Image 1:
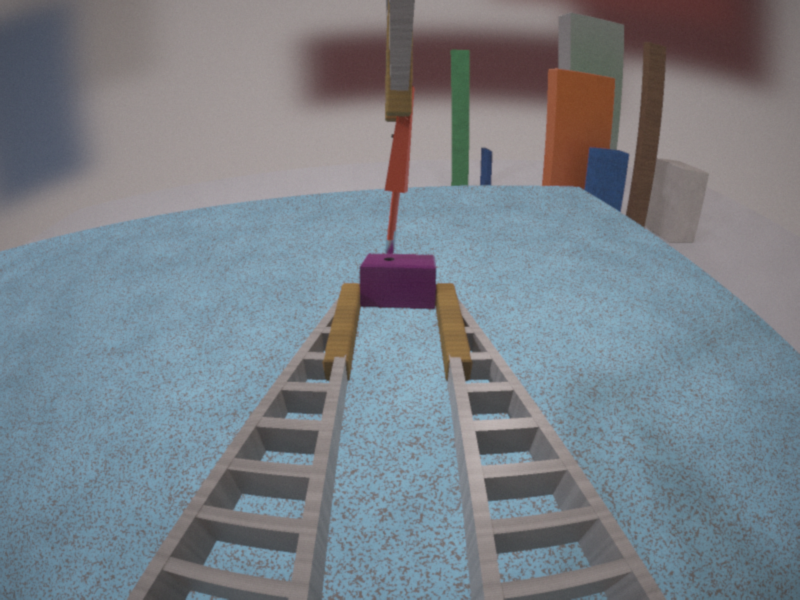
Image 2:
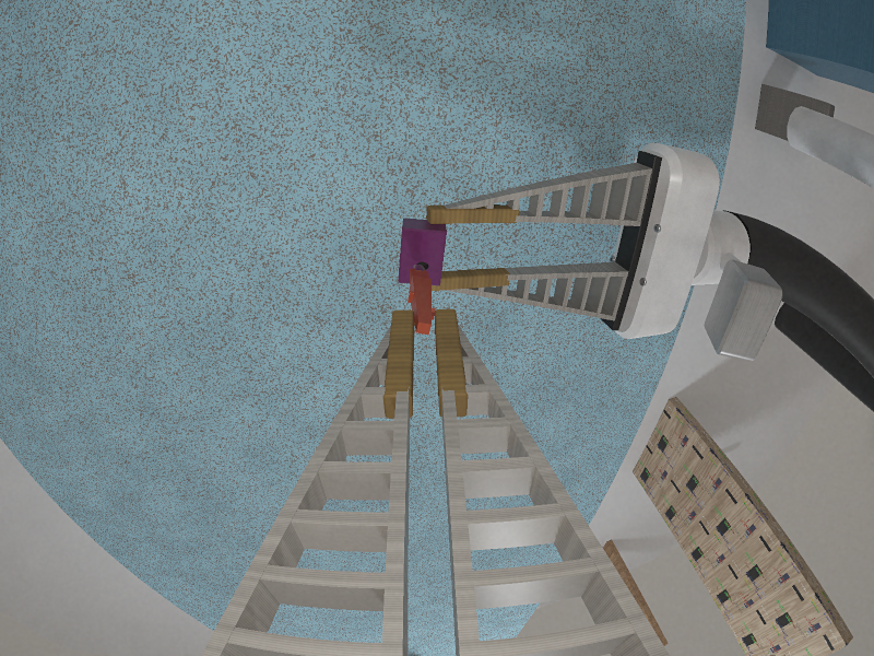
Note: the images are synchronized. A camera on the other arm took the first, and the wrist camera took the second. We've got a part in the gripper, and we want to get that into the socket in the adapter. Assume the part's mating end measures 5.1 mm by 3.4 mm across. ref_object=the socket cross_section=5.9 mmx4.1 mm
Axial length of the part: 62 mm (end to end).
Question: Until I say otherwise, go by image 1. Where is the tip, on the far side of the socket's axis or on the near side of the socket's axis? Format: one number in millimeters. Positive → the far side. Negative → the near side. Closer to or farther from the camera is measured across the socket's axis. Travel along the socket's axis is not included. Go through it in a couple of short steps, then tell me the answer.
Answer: Image 1: tip at x=389, y=252, socket at x=389, y=259
Image 2: tip at x=418, y=267, socket at x=422, y=266
Let g be the gap along the axis, d the offset away from image 1's camera, and s the offset to the right in image 1
s ≈ 0.1 mm
In image 1 it looks 2.6 mm out along the axis: 0.97 g + 0.22 d = 2.6
In image 2 it looks -1.7 mm across the axis (right is positive): -1.0 d + 0.04 s = -1.7
Solving: g = 2.3 mm, d = 1.7 mm
Final answer: +1.7
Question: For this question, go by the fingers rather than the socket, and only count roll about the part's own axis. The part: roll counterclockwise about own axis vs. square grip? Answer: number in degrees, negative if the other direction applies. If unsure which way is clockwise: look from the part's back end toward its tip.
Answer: -13
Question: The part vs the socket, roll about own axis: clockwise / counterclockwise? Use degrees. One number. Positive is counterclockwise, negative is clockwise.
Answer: -7
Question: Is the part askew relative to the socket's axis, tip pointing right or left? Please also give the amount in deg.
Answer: Left, 6 degrees
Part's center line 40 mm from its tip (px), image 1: x=401, y=145
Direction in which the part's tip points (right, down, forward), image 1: [-0.11, 0.93, 0.34]
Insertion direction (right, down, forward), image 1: [-0.01, 0.95, 0.33]
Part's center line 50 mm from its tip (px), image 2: x=422, y=312
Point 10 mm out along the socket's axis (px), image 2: x=422, y=275
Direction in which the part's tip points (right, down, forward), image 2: [-0.07, -0.44, 0.90]
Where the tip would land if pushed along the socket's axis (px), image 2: x=418, y=265
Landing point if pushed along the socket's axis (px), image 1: x=389, y=258
